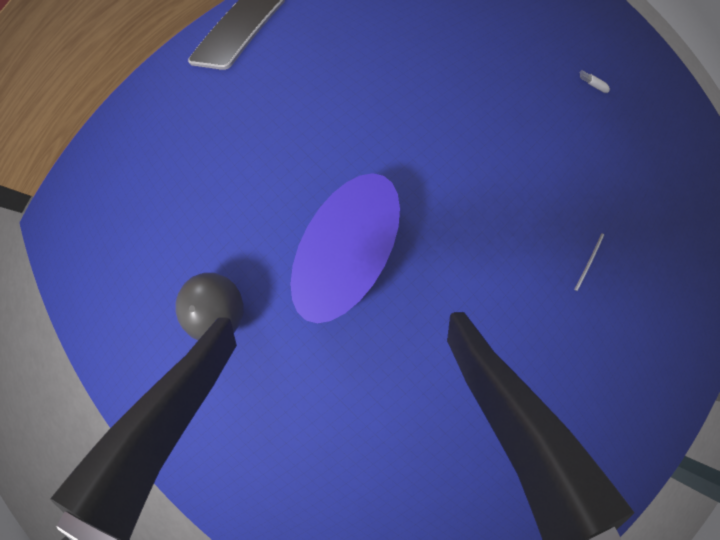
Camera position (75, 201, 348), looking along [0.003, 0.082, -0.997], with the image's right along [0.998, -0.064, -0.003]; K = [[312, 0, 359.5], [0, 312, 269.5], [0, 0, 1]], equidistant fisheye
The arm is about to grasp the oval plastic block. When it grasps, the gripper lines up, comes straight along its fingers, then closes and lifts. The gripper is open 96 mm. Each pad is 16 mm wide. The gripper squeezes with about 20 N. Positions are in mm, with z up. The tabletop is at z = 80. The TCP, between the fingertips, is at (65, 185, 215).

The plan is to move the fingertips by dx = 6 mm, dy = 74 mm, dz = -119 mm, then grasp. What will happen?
It's held firmly, and lifts cleanly.
